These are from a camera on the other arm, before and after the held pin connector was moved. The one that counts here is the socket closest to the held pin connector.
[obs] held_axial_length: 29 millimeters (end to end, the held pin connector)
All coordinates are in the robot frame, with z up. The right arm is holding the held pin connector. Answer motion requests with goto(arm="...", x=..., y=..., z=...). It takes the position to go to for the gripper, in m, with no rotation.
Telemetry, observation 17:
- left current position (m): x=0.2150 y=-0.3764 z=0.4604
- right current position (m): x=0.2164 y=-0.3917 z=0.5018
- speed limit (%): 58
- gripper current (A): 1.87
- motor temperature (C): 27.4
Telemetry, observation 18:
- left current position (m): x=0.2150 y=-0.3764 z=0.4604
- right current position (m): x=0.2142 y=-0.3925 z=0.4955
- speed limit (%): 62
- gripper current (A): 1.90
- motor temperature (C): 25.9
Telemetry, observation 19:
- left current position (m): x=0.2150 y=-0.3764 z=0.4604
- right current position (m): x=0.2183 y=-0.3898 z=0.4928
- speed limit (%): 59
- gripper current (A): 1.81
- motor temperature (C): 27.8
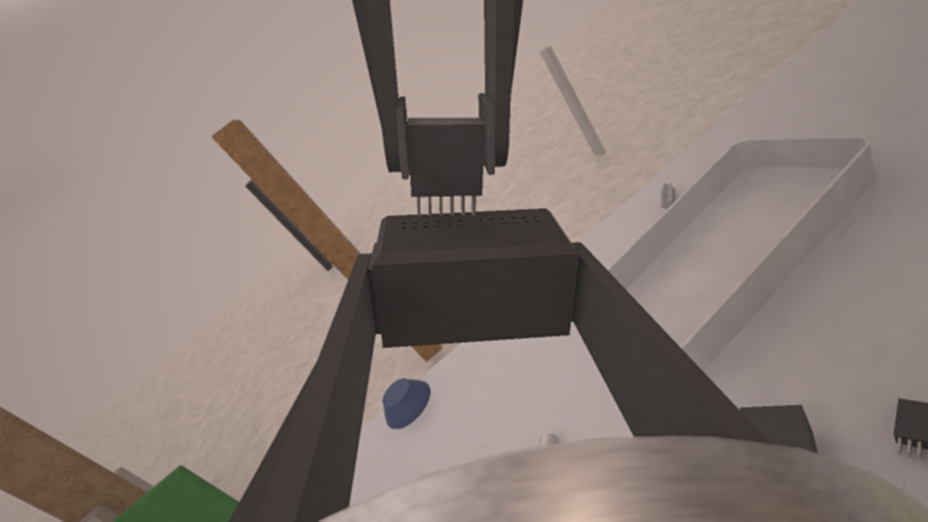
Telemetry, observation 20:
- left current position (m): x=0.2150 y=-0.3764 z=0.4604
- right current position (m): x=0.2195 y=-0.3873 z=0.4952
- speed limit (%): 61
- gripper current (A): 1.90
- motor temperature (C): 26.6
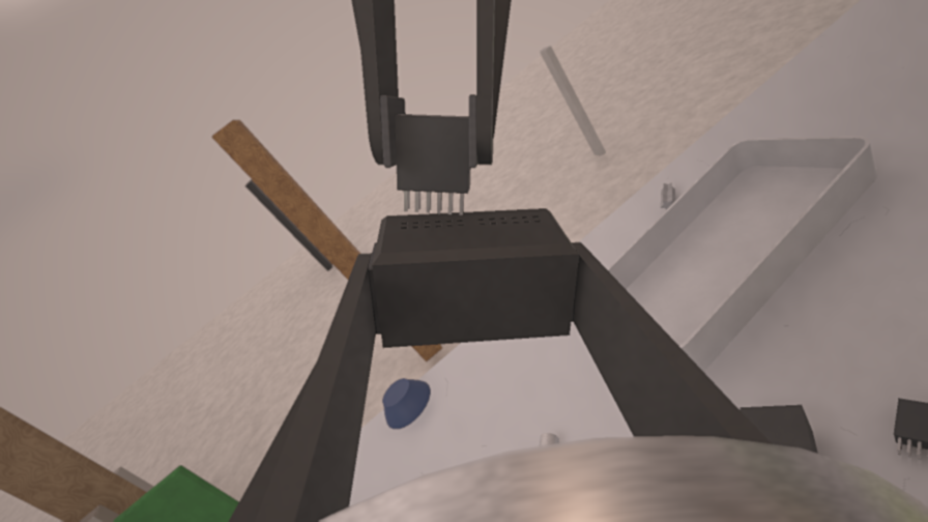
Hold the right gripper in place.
goto(arm="right", x=0.2195, y=-0.3873, z=0.4952)
